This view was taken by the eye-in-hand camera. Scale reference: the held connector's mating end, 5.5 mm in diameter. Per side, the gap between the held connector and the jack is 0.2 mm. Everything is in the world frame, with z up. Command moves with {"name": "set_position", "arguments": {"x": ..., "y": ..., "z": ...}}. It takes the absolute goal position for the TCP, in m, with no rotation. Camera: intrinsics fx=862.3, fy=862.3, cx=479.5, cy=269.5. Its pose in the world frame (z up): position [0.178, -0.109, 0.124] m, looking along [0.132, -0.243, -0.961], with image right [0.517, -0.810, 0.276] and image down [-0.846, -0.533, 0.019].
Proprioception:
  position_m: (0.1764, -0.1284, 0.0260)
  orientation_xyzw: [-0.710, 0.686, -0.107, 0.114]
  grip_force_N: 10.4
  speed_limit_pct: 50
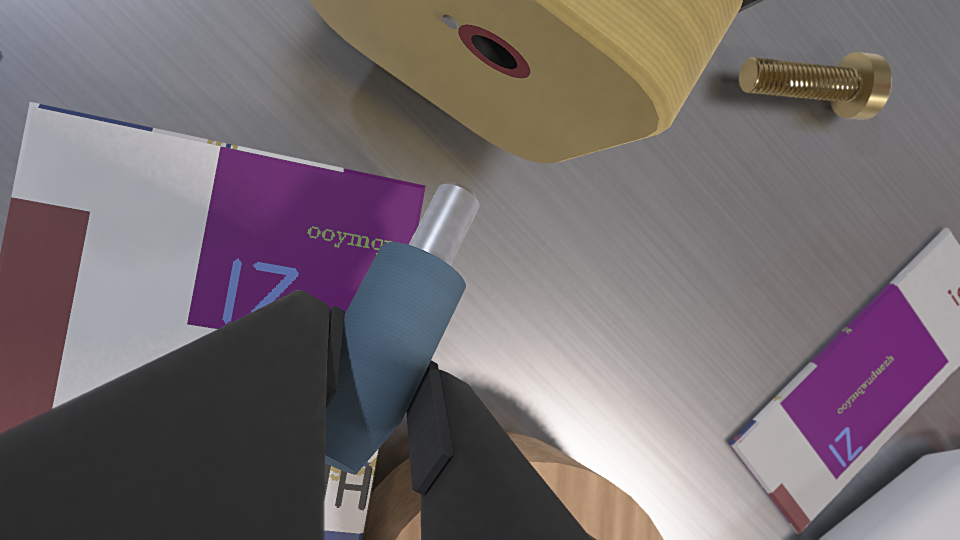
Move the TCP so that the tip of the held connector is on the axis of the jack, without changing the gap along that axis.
{"name": "set_position", "arguments": {"x": 0.1764, "y": -0.1214, "z": 0.0358}}
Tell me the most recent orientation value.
[-0.710, 0.686, -0.107, 0.114]
